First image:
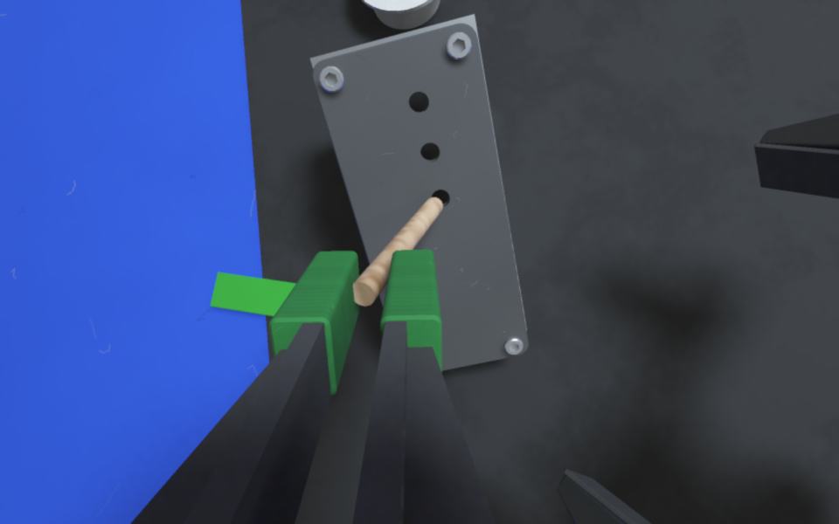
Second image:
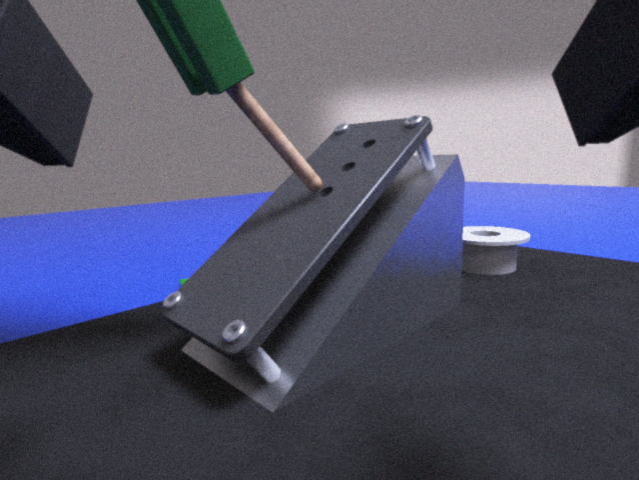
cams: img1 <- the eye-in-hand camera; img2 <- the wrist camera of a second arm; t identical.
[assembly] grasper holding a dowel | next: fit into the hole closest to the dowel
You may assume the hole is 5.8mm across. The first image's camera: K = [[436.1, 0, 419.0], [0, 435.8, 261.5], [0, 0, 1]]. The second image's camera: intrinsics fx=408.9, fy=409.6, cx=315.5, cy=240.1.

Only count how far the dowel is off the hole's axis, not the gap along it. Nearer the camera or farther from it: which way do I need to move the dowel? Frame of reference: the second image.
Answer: Nearer the camera.
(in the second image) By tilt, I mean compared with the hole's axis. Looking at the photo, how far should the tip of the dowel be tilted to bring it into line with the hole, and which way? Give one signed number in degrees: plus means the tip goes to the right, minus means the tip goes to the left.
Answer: -11.3°
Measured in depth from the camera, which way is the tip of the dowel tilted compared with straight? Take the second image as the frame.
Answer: Toward the camera
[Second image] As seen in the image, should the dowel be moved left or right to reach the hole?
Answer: Right
